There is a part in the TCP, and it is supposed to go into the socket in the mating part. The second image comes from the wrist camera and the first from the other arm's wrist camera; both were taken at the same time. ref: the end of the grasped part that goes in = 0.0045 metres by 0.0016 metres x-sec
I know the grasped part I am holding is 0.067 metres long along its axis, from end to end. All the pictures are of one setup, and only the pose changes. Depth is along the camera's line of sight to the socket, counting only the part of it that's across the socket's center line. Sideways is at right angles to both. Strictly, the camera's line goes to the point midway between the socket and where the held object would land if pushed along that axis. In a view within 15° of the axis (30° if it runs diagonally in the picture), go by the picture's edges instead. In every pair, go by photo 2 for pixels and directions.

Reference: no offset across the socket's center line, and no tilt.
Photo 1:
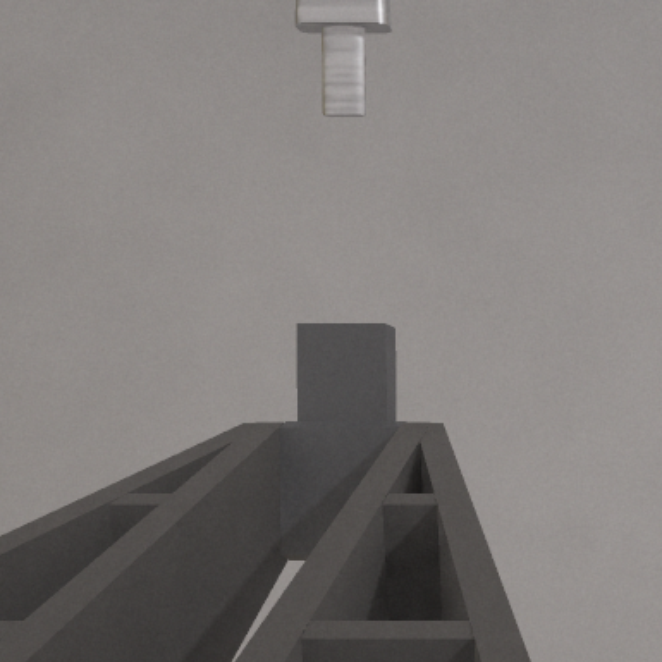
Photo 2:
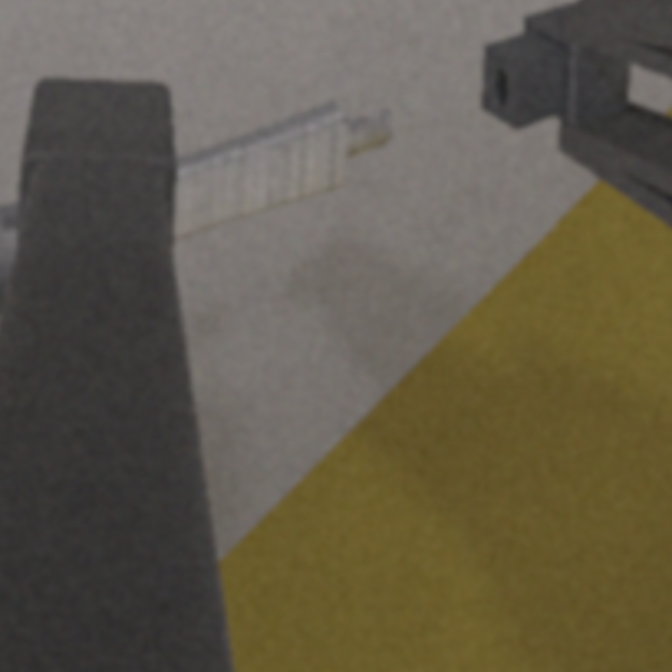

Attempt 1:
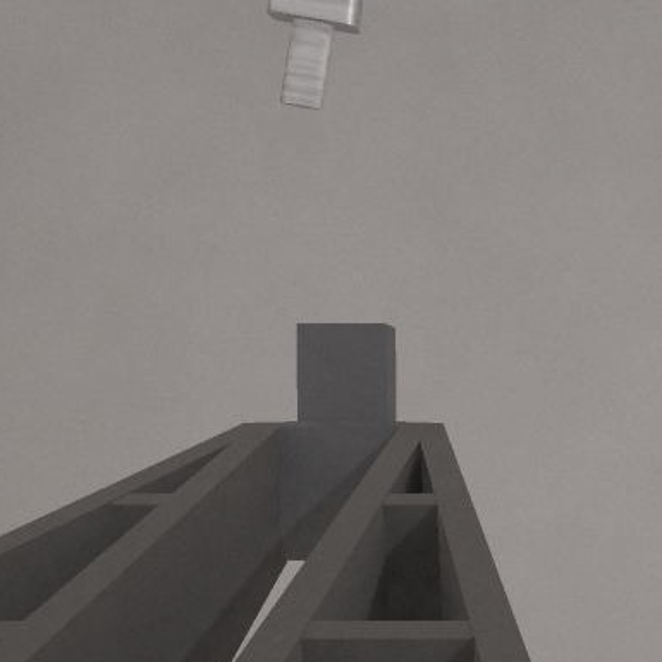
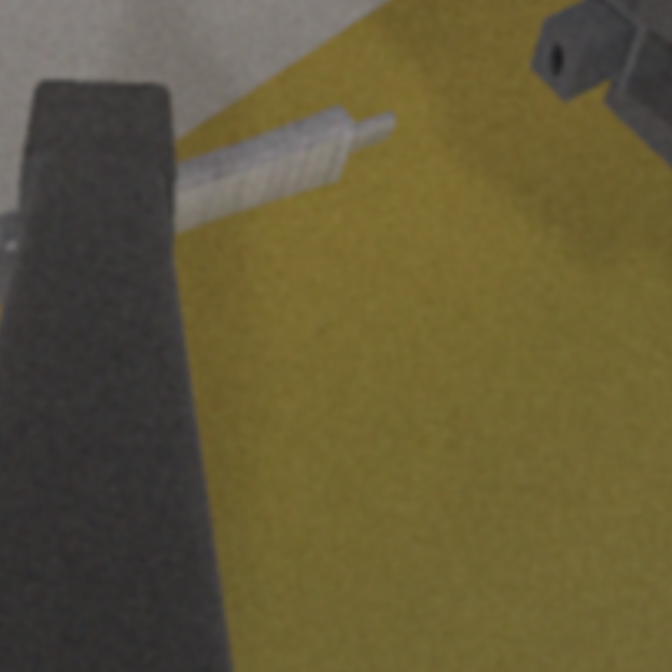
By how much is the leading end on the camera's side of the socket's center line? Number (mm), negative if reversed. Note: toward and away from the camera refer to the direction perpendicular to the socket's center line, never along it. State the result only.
-7
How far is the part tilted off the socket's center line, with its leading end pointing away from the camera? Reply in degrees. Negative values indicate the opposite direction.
9
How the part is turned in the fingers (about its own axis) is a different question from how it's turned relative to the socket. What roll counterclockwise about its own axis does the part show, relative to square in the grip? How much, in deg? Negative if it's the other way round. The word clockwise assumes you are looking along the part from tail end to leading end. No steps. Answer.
-20
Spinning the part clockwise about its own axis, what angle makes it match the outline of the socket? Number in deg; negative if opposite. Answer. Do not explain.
0

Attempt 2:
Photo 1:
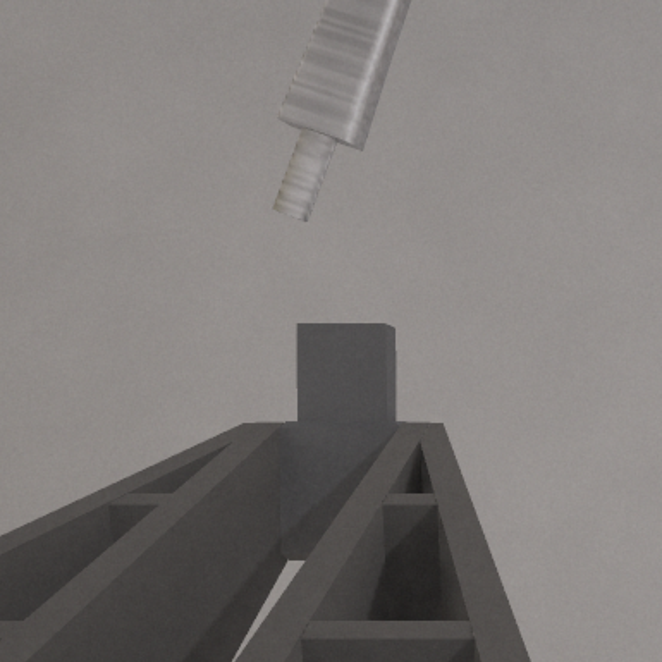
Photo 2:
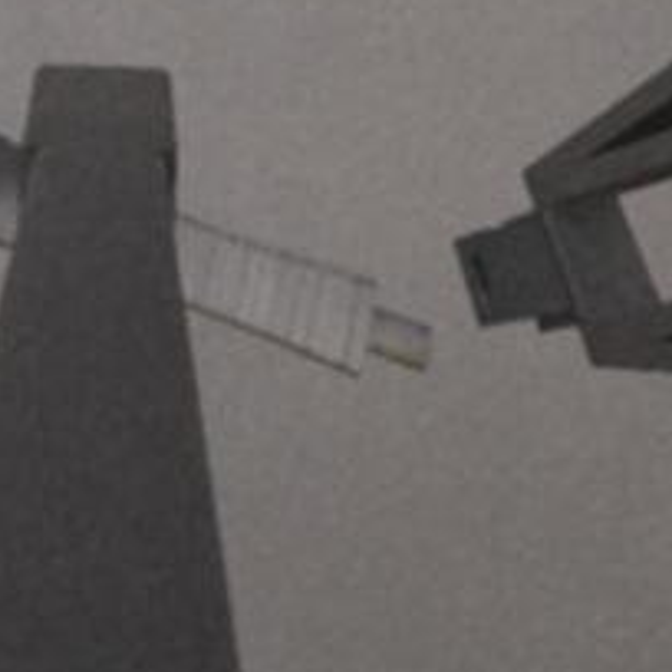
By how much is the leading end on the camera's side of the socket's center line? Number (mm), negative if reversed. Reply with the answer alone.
1
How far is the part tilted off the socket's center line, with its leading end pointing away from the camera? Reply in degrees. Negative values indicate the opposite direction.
-1
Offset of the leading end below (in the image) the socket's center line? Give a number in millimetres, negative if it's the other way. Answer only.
6

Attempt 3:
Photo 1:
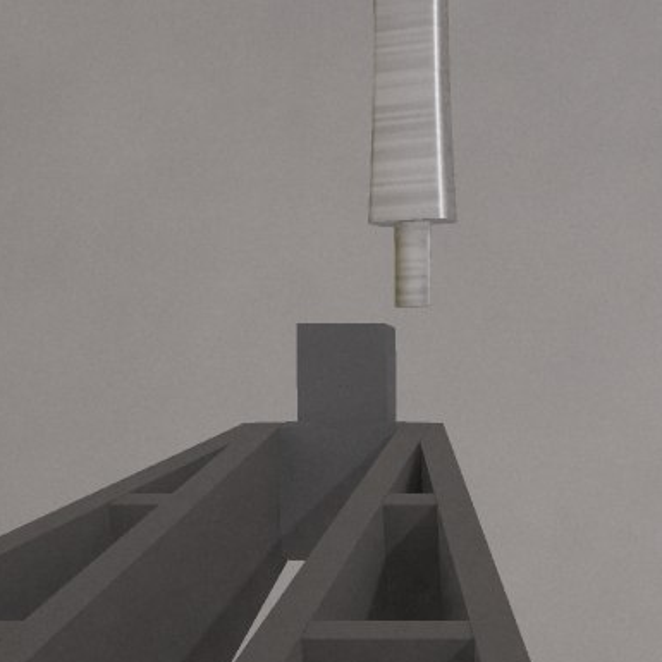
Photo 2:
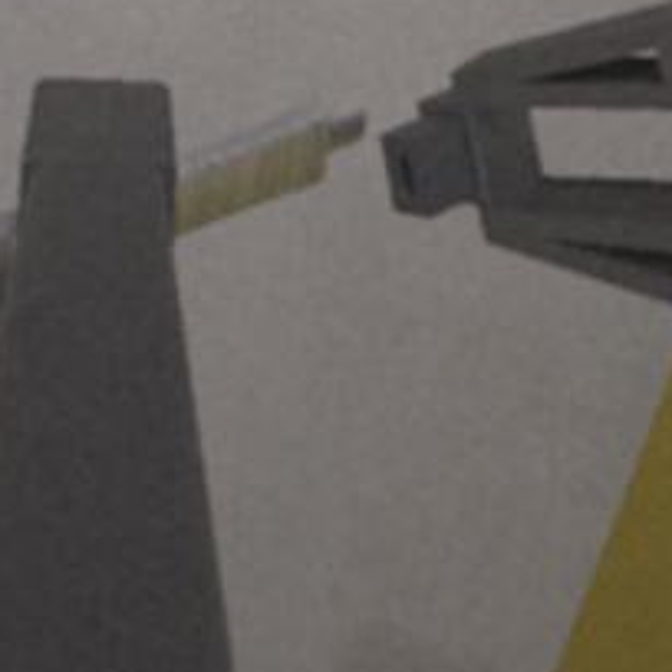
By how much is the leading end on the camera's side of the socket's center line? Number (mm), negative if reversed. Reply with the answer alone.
-1
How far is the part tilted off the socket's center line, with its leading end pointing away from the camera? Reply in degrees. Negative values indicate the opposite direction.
0
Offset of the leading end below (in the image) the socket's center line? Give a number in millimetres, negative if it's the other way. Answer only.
-7
